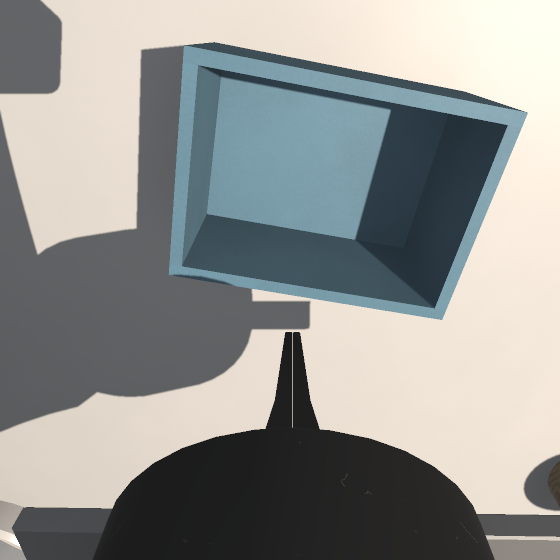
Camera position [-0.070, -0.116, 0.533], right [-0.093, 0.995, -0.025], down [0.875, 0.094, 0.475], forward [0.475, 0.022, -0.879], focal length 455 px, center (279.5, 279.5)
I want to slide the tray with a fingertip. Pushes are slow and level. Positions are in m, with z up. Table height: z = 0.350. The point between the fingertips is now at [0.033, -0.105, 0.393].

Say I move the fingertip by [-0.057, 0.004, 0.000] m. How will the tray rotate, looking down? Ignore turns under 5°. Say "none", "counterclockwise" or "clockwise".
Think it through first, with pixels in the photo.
The push goes from [292, 346] to [324, 205].
In the photo, it goes mostly up.
The center of mass is at [324, 174]. Projected to the push's height, it's at [328, 192].
The push's line passes through the center of mass.
Pushing up, through the center of mass, slides it with almost no turn.
Answer: none

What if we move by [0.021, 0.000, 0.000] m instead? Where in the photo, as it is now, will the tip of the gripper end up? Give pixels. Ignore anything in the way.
[287, 387]

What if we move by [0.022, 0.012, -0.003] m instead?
[315, 386]

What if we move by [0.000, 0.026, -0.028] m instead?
[352, 312]

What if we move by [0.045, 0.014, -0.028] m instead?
[312, 388]
